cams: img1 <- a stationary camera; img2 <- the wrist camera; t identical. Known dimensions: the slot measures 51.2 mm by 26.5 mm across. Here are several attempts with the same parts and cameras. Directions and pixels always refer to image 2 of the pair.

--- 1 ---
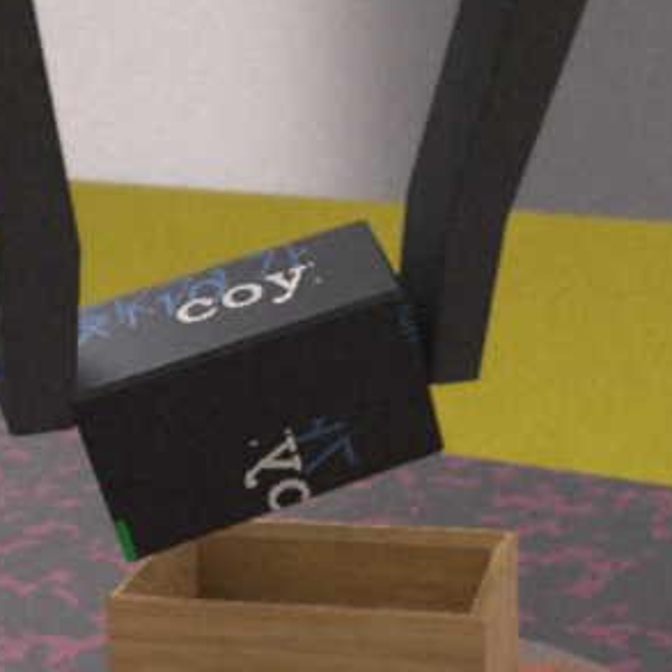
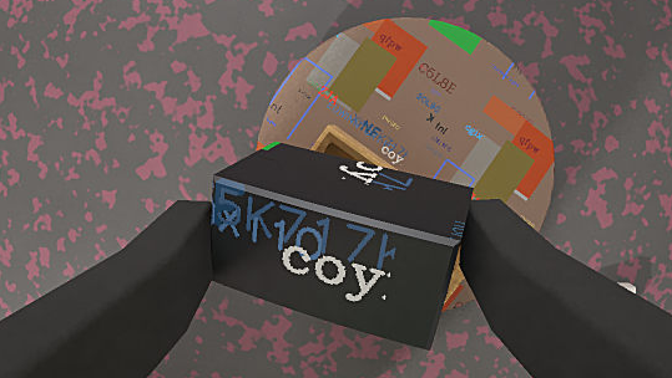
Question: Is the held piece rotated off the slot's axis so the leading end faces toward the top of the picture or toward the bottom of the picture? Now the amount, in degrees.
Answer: Up, 12.0°
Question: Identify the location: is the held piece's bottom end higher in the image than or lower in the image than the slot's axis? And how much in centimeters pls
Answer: Higher, 0.9 cm
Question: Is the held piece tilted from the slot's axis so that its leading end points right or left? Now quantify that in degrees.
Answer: Right, 17.1°
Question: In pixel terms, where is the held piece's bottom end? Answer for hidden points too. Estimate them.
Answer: (363, 210)
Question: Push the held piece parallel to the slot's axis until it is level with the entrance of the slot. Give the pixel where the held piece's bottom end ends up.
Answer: (362, 202)

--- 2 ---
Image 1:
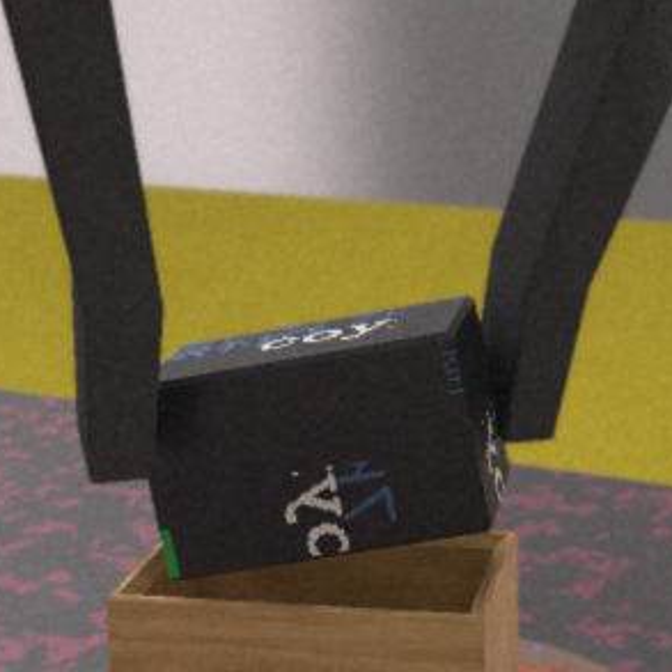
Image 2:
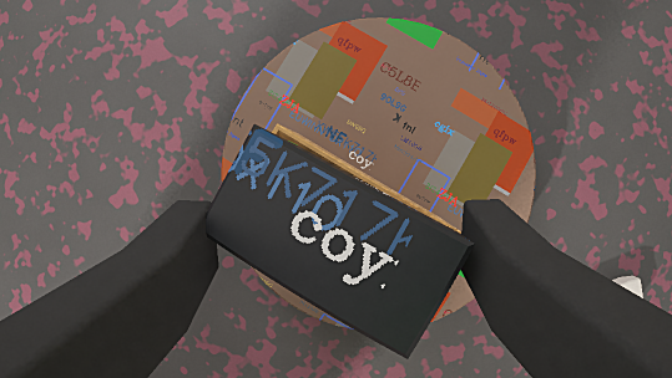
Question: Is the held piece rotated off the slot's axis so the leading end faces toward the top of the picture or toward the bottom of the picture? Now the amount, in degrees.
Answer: Down, 5.9°
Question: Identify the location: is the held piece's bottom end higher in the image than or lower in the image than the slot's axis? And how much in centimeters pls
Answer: 0.0 cm
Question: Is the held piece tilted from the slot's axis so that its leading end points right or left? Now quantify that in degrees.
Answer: Right, 9.4°
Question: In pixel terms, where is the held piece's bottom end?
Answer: (355, 234)
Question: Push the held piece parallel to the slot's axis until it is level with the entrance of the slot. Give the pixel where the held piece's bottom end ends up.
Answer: (355, 232)

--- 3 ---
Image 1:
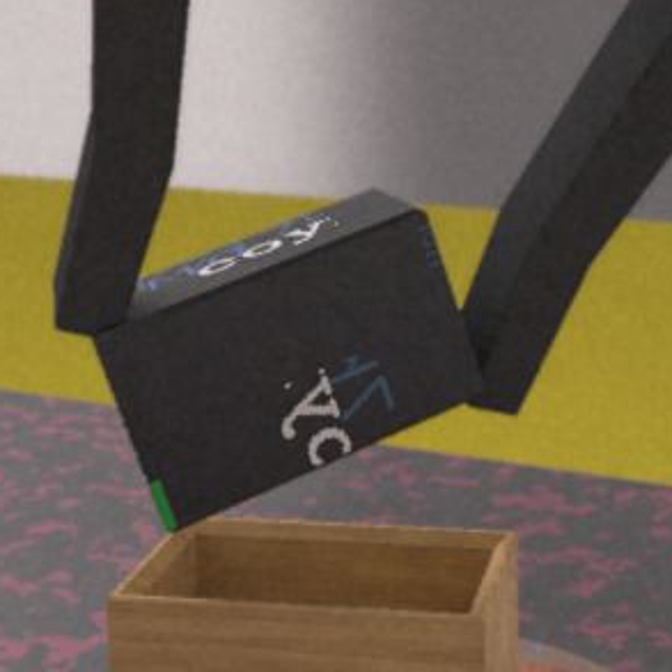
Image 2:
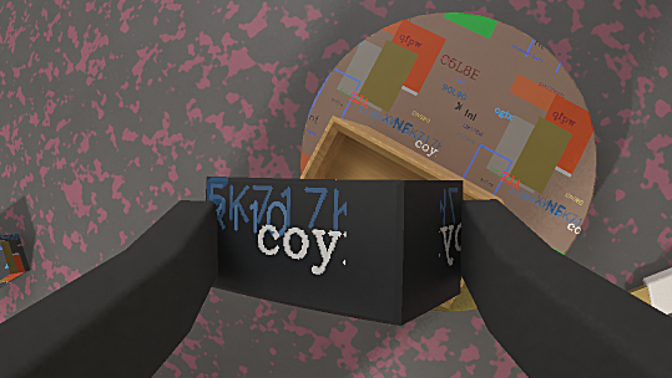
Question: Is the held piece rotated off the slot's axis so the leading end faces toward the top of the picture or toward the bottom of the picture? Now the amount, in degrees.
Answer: Down, 1.8°
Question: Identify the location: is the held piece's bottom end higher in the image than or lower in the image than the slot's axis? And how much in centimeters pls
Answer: Lower, 0.3 cm
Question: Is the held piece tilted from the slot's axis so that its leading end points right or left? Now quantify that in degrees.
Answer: Right, 17.3°
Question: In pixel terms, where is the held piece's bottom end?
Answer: (367, 231)
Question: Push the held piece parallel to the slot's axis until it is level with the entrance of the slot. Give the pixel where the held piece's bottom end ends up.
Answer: (384, 222)
